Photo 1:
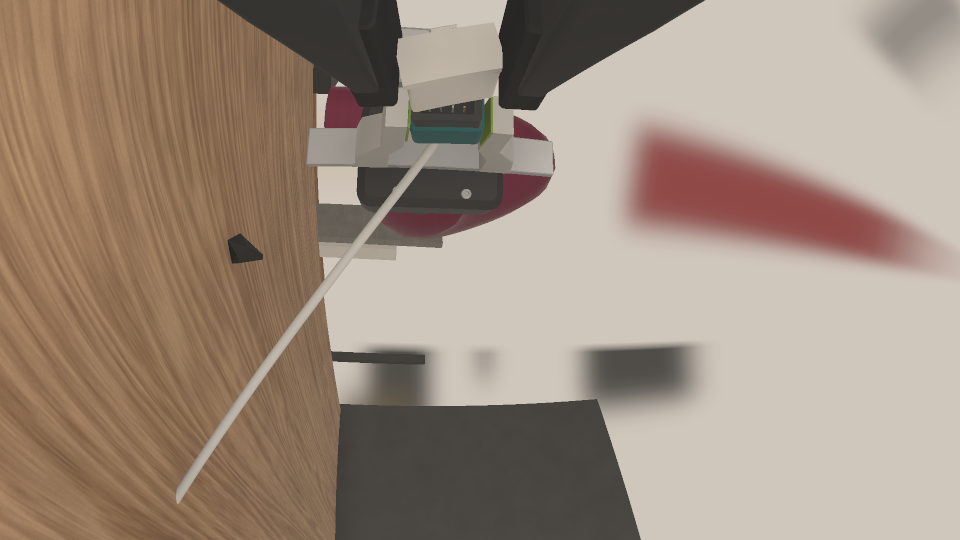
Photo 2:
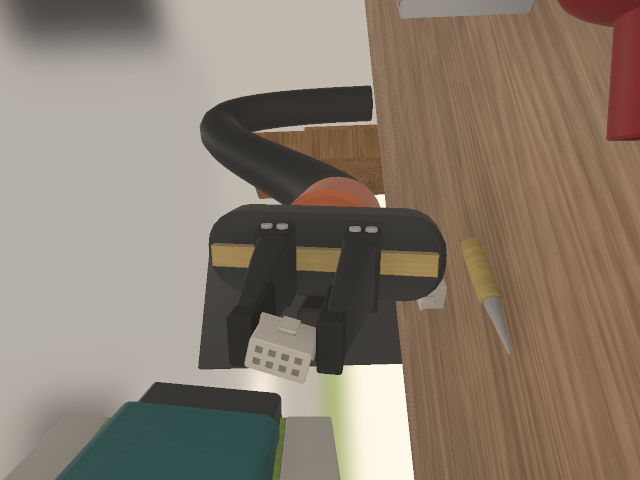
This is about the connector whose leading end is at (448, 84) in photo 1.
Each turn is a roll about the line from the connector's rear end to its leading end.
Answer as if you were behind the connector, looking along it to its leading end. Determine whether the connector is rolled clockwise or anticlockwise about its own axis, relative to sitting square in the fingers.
anticlockwise
